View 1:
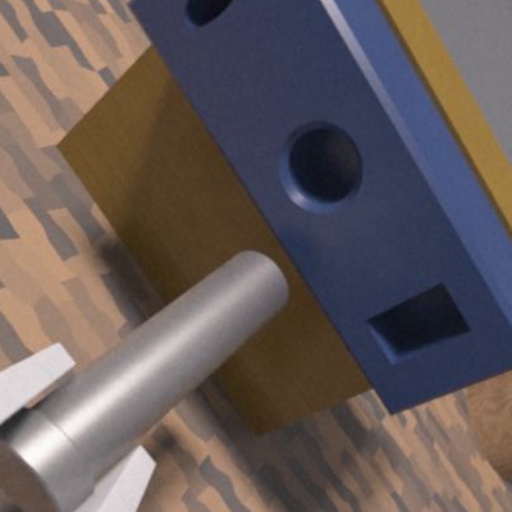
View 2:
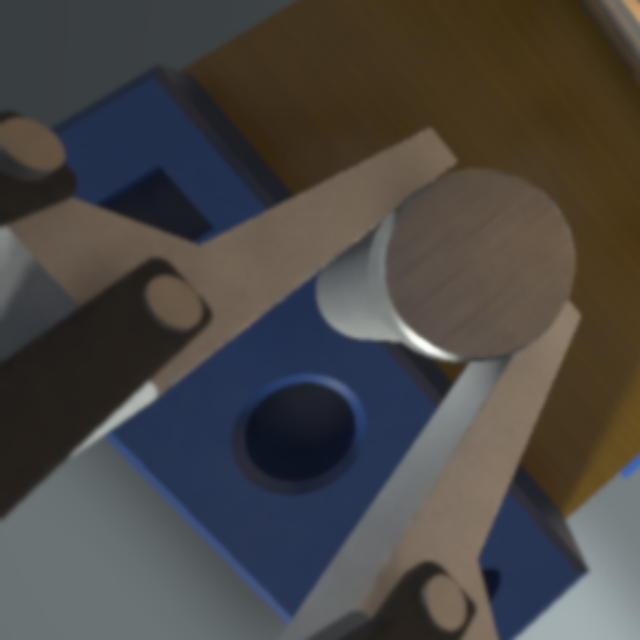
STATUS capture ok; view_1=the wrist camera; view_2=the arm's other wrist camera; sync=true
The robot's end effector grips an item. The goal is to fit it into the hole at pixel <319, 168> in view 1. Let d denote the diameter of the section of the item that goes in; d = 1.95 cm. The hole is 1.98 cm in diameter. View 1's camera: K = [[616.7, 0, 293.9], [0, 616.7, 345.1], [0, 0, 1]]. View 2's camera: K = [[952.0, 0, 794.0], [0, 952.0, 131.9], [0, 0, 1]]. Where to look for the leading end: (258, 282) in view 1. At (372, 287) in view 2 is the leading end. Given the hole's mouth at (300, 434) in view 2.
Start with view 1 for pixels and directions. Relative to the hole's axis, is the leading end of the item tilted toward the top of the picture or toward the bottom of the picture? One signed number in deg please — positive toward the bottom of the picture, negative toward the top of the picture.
-10

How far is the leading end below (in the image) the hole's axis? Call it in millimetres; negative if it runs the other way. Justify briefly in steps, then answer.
Leading end at (258, 282), hole at (319, 168)
Gap along the axis ≈ 11.2 mm
Pushed straight in, it lands at (275, 269)
Its miss has a component of 105.9 px toward the bottom of the picture
Scale that way ≈ 3.53 px/mm
Offset = 105.9 / 3.53 = 30.0 mm
Answer: 30.0

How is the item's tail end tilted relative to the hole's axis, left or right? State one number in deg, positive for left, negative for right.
9
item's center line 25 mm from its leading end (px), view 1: (202, 329)
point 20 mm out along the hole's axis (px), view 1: (288, 185)
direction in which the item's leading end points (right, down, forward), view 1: [0.53, -0.54, 0.66]
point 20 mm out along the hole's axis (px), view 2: (291, 467)
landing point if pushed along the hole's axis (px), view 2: (373, 278)

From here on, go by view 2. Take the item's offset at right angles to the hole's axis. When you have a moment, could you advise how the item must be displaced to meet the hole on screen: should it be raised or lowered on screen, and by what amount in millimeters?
Lowered, 30.0 mm

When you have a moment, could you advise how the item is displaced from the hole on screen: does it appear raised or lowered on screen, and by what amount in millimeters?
Raised, 30.0 mm

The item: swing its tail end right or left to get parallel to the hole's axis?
left
